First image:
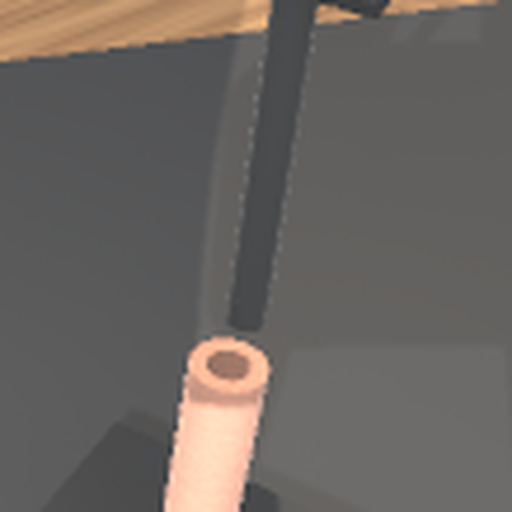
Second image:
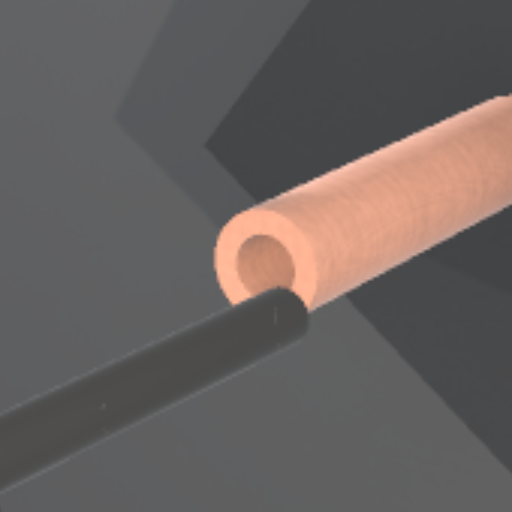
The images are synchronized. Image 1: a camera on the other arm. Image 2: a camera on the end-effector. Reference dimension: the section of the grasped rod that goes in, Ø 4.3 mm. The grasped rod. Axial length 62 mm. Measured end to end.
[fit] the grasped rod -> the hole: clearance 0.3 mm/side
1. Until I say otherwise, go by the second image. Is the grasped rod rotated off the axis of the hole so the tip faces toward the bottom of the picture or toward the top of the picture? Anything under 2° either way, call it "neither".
neither
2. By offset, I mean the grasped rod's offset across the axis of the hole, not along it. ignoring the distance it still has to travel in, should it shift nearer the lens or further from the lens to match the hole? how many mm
further from the lens, 1.8 mm
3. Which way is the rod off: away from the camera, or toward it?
toward
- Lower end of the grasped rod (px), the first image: (245, 319)
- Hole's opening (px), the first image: (229, 365)
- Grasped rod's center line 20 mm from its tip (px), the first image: (270, 159)
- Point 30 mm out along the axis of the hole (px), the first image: (276, 119)
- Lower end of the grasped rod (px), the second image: (282, 316)
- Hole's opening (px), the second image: (265, 267)
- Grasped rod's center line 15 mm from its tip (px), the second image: (156, 377)
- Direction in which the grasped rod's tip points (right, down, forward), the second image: [0.67, -0.33, 0.66]
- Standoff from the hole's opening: 3.2 mm
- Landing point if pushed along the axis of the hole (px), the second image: (307, 303)
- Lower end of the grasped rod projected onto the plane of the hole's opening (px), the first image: (241, 342)
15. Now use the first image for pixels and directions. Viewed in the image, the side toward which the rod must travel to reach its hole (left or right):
Left
